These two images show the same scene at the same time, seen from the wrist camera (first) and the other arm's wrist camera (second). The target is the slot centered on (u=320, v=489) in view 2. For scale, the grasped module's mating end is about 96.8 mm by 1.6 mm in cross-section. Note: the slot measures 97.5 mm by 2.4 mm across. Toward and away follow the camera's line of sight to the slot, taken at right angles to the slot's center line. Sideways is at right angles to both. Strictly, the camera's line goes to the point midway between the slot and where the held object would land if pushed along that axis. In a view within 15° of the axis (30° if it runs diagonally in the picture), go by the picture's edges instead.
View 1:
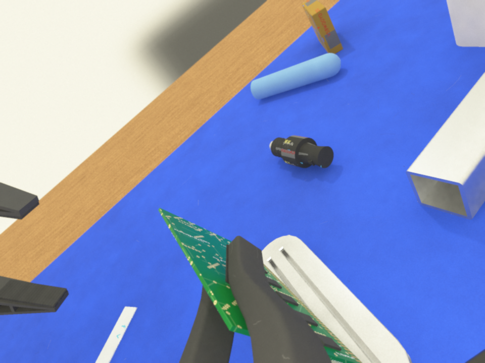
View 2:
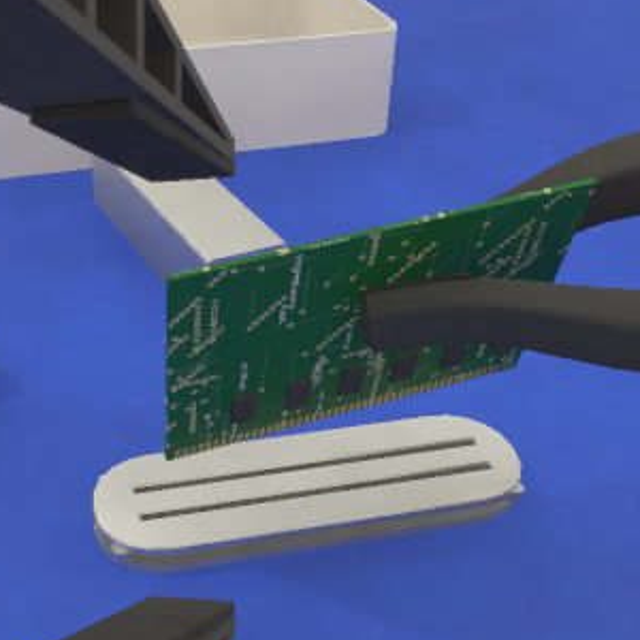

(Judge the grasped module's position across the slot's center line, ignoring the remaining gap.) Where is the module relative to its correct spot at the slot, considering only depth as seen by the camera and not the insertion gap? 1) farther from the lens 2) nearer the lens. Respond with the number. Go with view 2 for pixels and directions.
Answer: 1
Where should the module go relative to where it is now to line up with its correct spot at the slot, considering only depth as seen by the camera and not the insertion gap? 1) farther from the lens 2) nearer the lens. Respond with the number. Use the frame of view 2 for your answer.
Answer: 2
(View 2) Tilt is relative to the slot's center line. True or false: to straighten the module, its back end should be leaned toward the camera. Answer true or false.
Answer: false
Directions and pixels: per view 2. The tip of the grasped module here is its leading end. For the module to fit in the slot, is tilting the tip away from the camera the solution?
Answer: No
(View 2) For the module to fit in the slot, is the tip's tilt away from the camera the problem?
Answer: Yes
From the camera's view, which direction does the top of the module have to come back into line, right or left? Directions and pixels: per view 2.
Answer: Left
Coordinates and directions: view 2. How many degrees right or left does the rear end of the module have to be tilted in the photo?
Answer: 5° left.
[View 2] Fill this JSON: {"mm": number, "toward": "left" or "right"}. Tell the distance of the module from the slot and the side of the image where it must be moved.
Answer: {"mm": 4.8, "toward": "left"}
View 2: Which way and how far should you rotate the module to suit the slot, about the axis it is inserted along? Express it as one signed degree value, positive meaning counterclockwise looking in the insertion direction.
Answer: -7°
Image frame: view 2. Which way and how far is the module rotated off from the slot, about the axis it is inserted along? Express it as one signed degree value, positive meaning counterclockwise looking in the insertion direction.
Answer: +7°
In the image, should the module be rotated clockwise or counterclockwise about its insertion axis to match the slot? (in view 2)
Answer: clockwise
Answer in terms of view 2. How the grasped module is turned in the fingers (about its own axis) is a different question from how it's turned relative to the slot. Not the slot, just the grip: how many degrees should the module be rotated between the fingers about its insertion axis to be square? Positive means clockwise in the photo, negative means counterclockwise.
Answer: 19°
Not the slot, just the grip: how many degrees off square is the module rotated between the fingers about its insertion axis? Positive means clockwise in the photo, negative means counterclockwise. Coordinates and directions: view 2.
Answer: -19°
